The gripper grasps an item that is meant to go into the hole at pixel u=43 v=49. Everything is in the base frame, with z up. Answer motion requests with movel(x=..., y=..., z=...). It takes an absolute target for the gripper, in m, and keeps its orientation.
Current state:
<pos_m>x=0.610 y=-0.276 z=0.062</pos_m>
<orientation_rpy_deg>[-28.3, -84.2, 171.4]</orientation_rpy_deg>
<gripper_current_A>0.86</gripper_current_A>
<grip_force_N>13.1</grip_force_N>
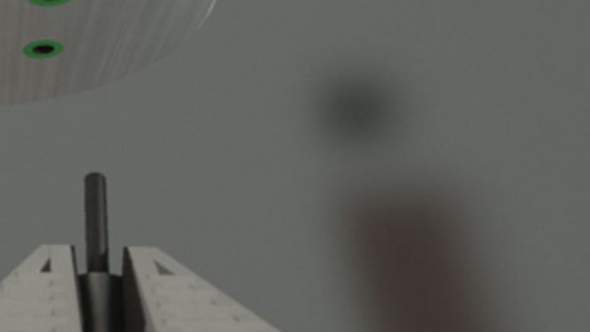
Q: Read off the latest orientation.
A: [-28.3, -84.2, 171.4]

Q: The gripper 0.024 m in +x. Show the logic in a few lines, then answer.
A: Now at x=0.610 y=-0.276 z=0.062
Move by x=0.024 y=0.000 z=0.000
x: 0.610 + 0.024 = 0.634
y: -0.276 + 0.000 = -0.276
z: 0.062 + 0.000 = 0.062
Answer: movel(x=0.634, y=-0.276, z=0.062)
